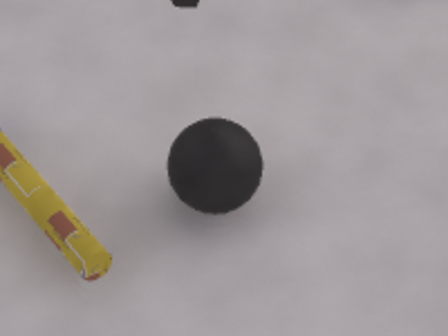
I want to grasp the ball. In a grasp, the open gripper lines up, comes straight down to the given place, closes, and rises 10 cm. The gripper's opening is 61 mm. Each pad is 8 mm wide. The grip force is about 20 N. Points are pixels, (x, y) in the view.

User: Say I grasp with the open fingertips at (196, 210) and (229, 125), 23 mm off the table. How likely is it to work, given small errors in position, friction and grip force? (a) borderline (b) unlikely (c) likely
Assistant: c
